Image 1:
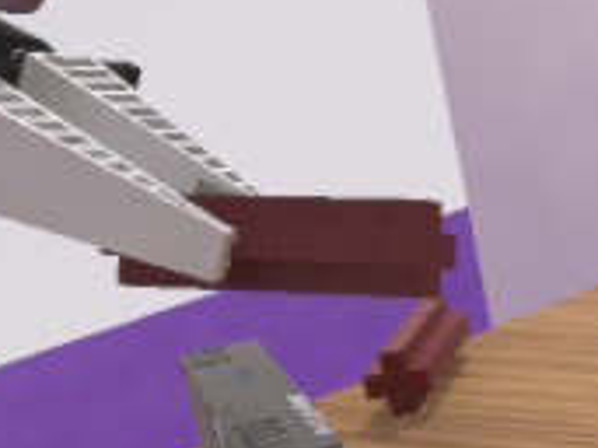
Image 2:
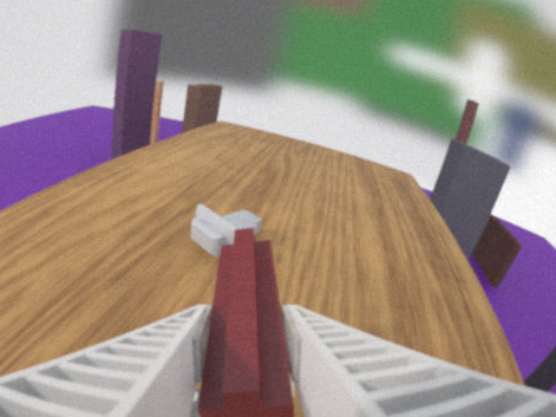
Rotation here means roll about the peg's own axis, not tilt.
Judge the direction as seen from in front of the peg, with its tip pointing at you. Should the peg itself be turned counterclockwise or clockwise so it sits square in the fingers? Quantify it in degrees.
7.3° counterclockwise
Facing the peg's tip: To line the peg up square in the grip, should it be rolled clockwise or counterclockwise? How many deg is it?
7.3° counterclockwise
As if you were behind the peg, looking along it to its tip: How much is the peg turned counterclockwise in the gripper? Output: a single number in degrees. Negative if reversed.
7.3
